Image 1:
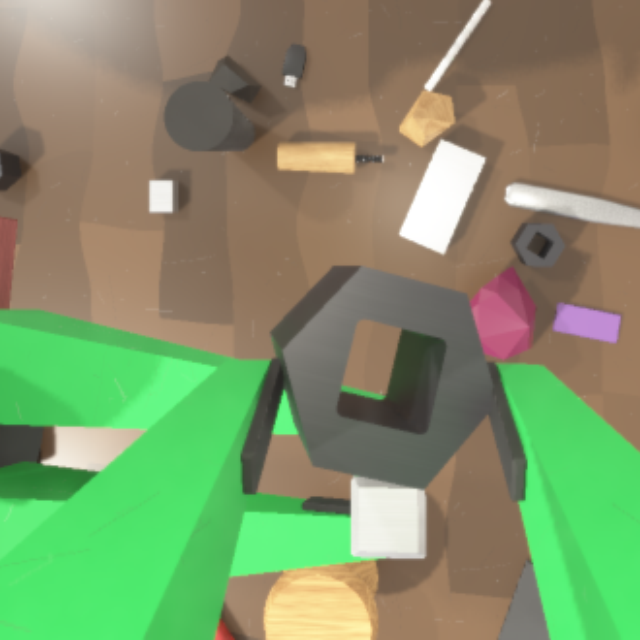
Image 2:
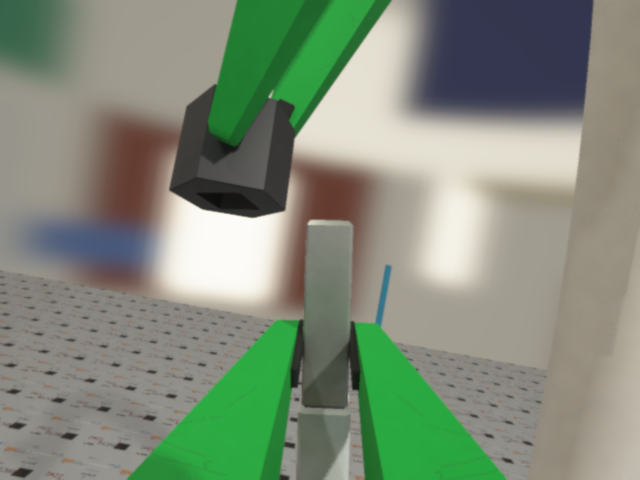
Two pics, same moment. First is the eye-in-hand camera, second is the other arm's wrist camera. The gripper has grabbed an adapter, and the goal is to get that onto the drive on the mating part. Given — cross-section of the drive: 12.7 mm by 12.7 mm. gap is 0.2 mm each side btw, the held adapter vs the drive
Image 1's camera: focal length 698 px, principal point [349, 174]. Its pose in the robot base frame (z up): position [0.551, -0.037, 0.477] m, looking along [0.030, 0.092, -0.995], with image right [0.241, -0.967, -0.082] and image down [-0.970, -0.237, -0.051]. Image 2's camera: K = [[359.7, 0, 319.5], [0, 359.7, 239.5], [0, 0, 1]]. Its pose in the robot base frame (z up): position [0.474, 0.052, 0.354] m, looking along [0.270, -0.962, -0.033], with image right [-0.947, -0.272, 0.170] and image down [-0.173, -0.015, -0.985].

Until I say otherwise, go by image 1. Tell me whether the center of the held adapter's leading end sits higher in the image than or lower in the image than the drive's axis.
Higher
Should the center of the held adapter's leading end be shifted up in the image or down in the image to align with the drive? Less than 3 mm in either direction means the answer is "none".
Down
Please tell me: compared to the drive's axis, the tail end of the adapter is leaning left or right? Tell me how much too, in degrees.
Right, 15°
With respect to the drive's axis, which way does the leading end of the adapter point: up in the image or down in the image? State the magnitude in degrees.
Up, 4°
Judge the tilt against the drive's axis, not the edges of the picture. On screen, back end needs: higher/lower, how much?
Higher, 4°
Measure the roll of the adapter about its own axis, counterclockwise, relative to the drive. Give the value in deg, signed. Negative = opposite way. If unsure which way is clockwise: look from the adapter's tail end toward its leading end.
-14
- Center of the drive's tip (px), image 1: [387, 519]
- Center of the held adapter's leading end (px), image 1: [357, 353]
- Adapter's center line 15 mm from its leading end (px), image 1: [376, 366]
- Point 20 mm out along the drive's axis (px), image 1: [384, 561]
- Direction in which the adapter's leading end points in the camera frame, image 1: [-0.18, 0.12, 0.98]
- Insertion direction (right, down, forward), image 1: [0.08, 0.19, 0.98]
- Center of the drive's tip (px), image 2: [329, 220]
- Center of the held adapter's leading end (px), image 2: [229, 201]
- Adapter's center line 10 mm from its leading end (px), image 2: [234, 167]
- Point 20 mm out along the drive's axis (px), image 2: [332, 149]
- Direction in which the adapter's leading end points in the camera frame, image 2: [-0.10, 0.97, -0.23]
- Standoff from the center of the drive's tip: 4.3 mm
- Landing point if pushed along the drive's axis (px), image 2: [228, 217]
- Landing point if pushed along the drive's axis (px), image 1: [359, 352]
